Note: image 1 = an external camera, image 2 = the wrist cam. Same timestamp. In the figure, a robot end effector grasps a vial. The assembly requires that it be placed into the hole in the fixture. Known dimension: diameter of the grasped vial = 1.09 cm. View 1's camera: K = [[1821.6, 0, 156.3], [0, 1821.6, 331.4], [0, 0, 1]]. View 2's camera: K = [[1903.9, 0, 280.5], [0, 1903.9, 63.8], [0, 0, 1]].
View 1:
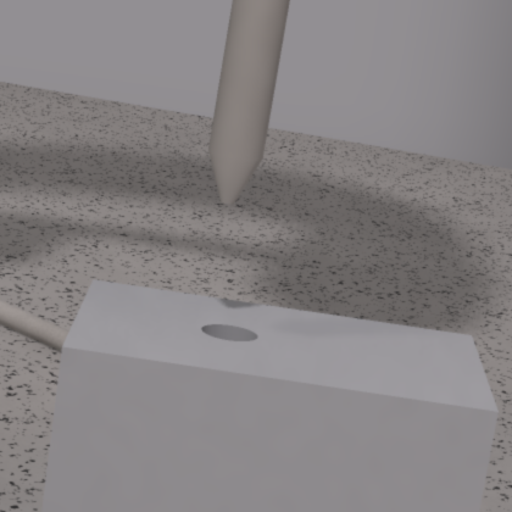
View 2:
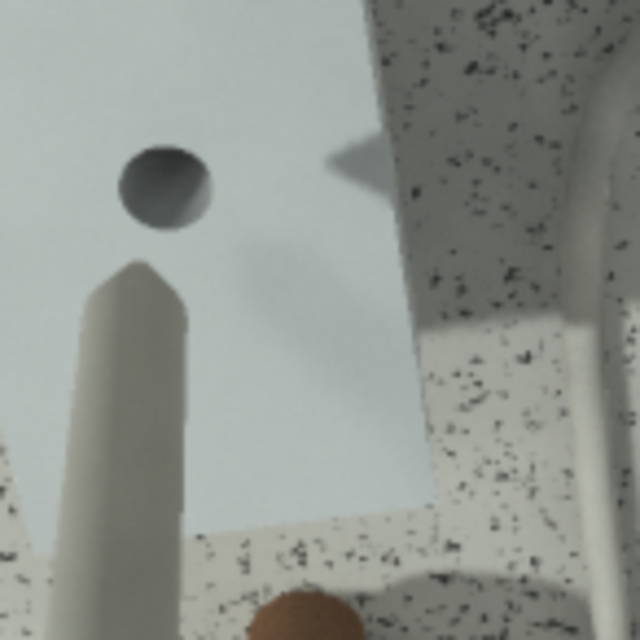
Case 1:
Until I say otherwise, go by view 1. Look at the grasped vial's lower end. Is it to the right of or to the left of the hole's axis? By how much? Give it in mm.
Left, 4 mm
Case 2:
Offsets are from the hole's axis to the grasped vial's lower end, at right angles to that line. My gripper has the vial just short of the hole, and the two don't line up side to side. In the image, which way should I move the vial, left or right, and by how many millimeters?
Right, 4 mm
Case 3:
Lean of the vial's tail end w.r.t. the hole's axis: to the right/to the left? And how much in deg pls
Right, 1°
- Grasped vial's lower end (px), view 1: (227, 202)
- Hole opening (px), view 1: (229, 332)
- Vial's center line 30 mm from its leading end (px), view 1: (252, 52)
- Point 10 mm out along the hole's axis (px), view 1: (236, 285)
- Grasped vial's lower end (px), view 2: (138, 270)
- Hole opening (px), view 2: (166, 188)
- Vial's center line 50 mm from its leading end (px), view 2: (116, 578)
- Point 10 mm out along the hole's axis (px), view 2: (161, 228)
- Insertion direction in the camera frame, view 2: [0.00, -0.41, 0.91]
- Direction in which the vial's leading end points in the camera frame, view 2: [-0.03, -0.42, 0.91]
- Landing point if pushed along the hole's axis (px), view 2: (153, 158)
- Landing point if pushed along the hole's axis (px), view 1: (208, 330)
